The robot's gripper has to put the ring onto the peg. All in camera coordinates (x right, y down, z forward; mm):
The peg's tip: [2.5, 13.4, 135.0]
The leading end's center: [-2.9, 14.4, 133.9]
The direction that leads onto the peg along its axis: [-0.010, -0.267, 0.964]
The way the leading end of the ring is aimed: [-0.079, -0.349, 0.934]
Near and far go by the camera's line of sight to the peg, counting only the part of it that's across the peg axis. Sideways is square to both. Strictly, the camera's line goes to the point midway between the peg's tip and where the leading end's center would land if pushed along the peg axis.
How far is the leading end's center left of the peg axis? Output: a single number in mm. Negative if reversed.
5
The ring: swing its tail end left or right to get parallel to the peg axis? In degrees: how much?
left, 4°
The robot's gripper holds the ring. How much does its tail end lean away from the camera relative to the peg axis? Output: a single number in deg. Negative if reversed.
5
